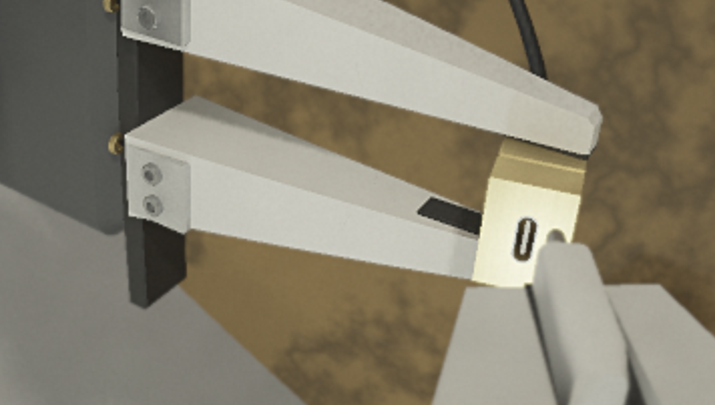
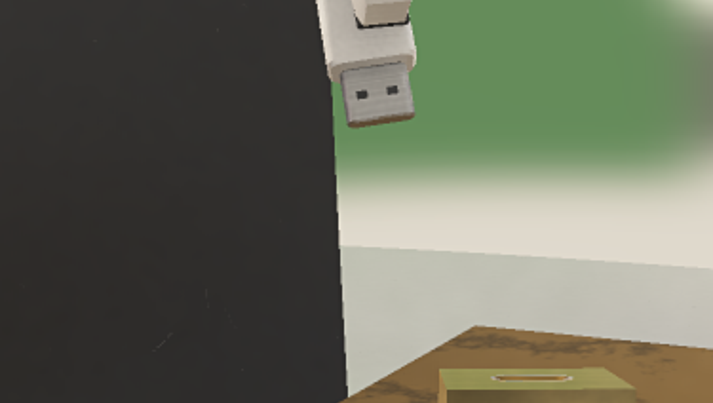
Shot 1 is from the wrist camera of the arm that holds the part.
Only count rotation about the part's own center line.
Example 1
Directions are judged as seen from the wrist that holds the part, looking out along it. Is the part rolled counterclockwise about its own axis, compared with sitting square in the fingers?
no
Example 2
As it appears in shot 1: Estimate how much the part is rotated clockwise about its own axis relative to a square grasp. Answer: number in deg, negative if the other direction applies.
6
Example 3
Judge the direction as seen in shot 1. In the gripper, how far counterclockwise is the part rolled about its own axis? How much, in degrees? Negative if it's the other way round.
-6
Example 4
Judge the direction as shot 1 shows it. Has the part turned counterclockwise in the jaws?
no
